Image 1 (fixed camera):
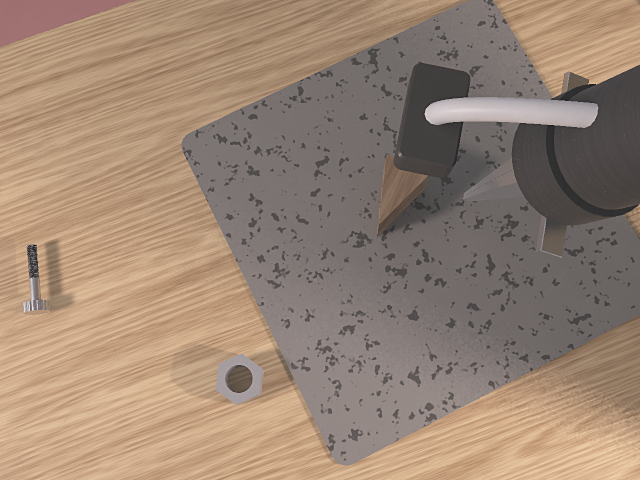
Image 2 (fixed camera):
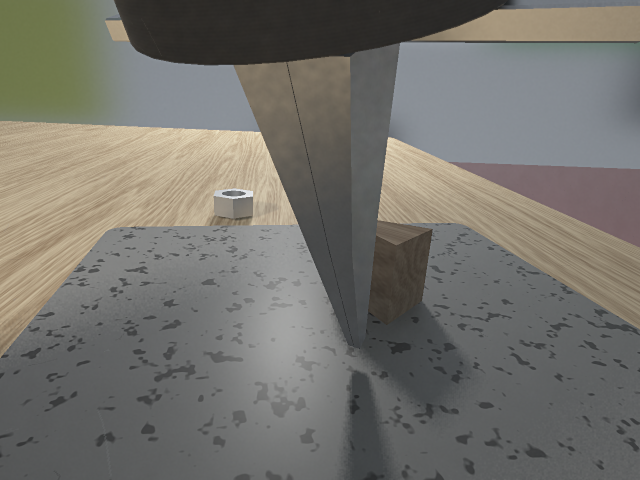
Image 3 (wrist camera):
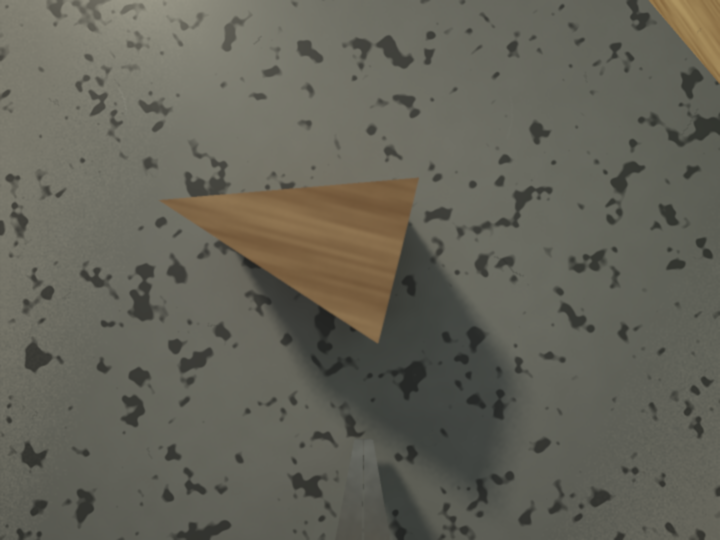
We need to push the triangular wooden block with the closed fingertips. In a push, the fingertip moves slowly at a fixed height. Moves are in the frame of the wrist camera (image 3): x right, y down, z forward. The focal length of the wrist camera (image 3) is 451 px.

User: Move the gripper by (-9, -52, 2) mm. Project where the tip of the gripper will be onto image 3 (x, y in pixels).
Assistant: (333, 255)

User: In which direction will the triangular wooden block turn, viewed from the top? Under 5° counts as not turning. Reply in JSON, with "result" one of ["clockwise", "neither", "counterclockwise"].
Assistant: {"result": "counterclockwise"}

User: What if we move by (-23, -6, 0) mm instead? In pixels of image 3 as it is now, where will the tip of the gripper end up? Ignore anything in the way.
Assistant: (282, 422)

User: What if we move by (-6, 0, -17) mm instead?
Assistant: (340, 471)
